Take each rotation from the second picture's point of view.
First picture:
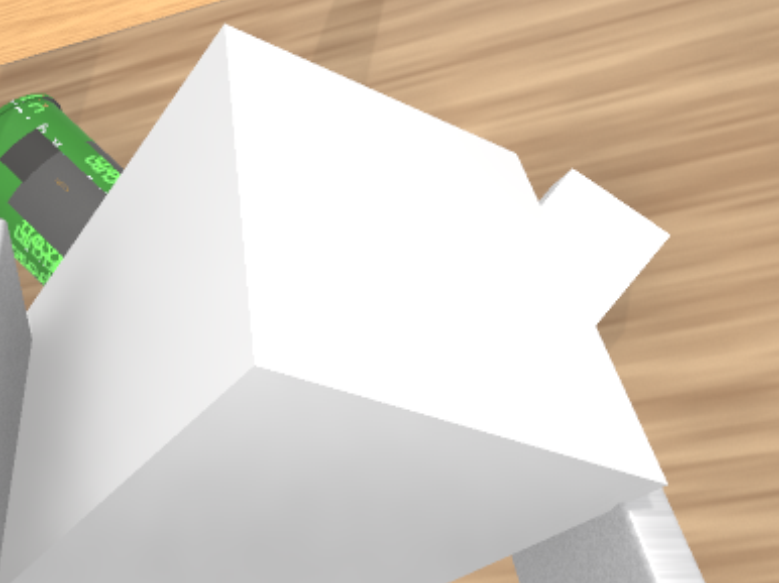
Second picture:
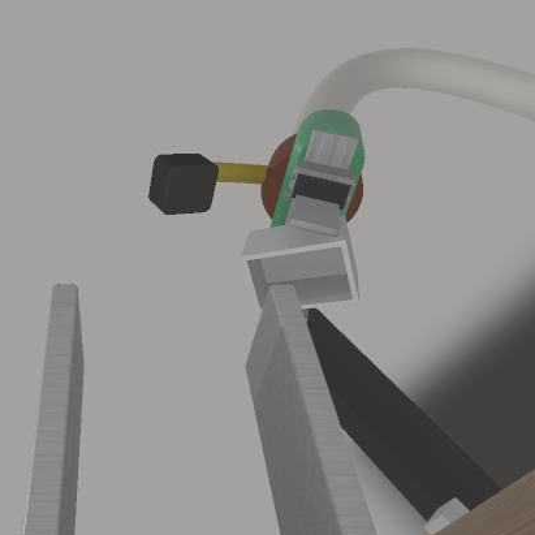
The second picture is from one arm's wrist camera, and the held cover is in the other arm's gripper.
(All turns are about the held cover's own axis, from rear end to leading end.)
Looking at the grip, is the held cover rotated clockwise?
No

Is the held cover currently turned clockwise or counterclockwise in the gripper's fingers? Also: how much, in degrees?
Counterclockwise, 28 degrees
